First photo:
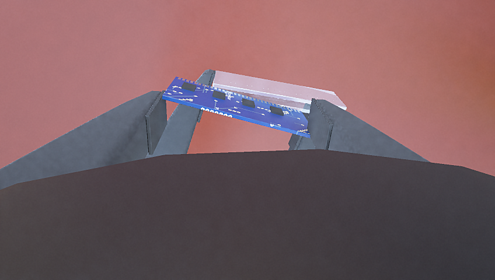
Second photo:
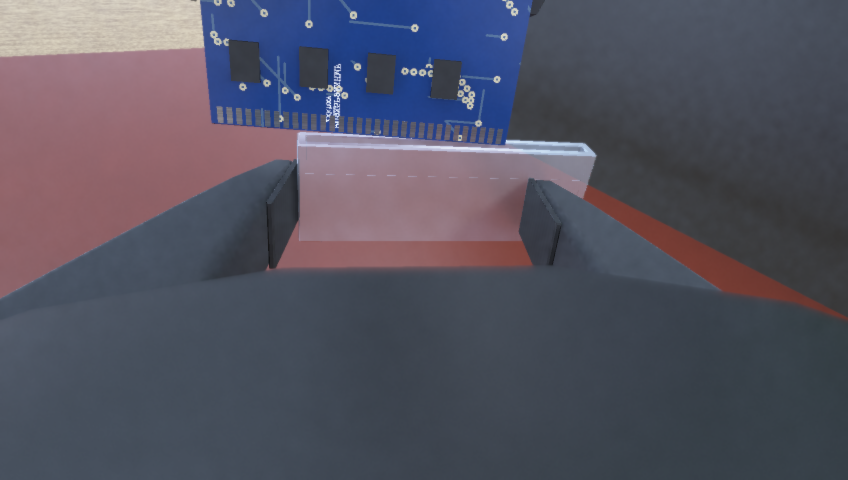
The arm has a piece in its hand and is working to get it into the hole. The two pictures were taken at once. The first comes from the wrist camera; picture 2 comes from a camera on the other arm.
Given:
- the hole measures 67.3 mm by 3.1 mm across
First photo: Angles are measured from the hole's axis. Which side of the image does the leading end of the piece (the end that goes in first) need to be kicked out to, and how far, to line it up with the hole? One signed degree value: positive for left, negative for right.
-2°
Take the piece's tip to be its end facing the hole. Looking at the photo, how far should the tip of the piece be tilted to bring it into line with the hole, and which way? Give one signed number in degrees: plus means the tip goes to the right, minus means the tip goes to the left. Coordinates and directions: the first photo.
2°
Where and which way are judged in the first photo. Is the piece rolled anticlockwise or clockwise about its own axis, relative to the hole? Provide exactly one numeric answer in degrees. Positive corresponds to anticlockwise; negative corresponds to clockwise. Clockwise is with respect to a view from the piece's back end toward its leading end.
-6
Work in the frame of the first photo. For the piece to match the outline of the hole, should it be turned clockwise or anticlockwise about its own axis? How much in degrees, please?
Anticlockwise, 6°
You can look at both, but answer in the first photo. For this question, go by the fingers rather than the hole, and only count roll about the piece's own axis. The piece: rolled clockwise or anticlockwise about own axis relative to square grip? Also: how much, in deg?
Clockwise, 13°
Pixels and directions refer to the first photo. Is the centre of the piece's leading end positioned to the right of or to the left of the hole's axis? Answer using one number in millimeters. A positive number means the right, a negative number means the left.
-19.3
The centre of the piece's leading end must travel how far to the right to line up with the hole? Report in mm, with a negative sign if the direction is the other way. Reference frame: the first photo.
19.3
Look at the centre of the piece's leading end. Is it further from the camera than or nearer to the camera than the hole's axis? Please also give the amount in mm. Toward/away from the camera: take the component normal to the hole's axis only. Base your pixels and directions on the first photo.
Nearer, 8.6 mm
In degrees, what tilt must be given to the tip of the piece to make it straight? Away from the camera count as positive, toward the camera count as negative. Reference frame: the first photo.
-3°
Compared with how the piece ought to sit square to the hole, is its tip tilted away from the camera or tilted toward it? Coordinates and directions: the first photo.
Away from the camera
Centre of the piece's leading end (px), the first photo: (240, 95)
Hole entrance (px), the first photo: (280, 102)
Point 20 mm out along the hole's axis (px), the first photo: (285, 117)
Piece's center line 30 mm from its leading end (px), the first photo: (242, 115)
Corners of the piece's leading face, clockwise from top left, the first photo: (178, 77), (298, 110), (297, 113), (177, 80)
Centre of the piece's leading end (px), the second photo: (363, 134)
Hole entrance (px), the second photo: (452, 143)
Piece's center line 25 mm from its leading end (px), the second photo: (368, 16)
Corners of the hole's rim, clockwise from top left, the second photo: (306, 135), (581, 145), (586, 151), (306, 140)
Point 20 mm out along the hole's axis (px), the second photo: (465, 57)
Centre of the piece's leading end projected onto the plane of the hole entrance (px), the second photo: (362, 139)
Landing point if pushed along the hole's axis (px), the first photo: (240, 94)
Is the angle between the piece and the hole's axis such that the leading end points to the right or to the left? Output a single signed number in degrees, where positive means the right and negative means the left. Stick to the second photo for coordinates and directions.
1
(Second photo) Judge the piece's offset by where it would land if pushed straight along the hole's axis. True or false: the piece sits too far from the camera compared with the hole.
False
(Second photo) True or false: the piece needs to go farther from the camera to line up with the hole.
True
